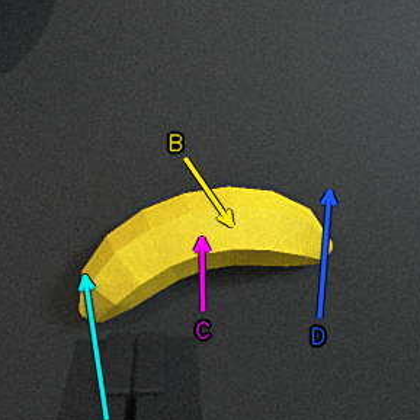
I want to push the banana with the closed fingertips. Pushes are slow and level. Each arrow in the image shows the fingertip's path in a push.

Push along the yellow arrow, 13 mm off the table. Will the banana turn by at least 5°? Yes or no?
Yes
